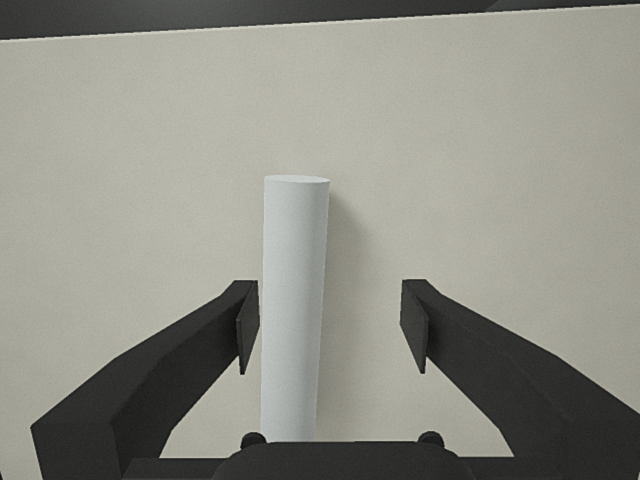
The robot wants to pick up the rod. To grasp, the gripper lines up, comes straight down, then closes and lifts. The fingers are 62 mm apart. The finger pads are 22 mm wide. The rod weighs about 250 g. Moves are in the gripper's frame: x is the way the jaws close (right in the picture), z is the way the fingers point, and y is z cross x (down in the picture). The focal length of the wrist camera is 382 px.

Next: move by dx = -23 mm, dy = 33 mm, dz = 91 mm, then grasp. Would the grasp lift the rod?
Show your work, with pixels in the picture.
Open fingertips: (247, 291) and (337, 290)
Their height above the table: 20 mm
Way in: clear.
The fingers overlap it by 21 mm from their tips.
Width at the pads: 42 mm
Once gripped, the pads press on it head-on.
Weight: about 250 g
Center of mass: (291, 322), 24 mm horizontally from the middle of where it's gripped
The pads can hold that.
Answer: Yes.

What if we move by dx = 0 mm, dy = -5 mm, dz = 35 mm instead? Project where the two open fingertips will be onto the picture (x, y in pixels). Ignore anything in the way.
(268, 265) and (387, 264)

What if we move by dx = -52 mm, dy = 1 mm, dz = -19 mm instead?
(119, 325) and (278, 324)

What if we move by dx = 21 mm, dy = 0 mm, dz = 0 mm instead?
(306, 302) and (447, 301)

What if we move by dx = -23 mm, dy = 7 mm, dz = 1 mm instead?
(207, 315) and (346, 315)
